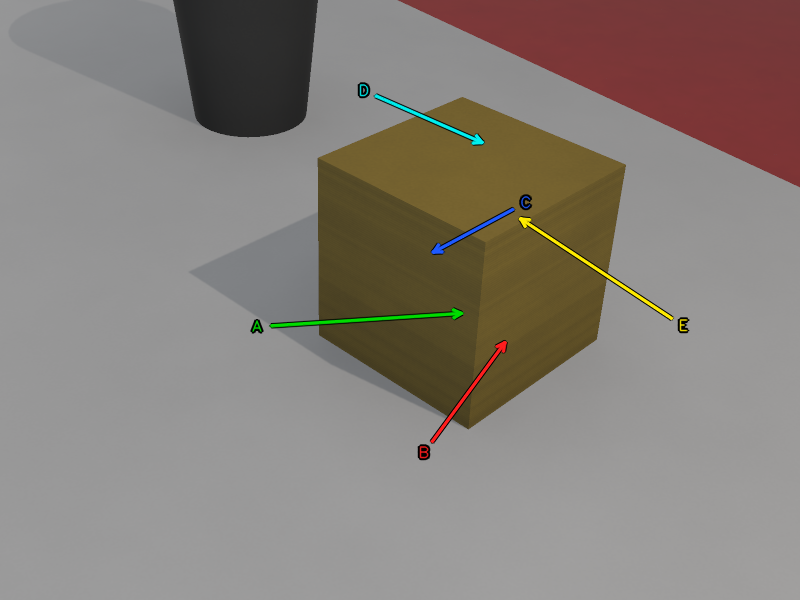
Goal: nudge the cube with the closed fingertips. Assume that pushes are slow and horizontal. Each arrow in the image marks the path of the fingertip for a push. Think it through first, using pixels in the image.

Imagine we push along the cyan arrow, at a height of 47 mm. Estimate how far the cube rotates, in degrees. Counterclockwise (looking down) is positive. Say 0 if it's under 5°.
Center of mass: (465, 253)
Path: (376, 96) to (482, 142)
Looking along the push, its line passes 28 mm left of the center of mass.
Pushing on the left turns it clockwise.
Answer: -27
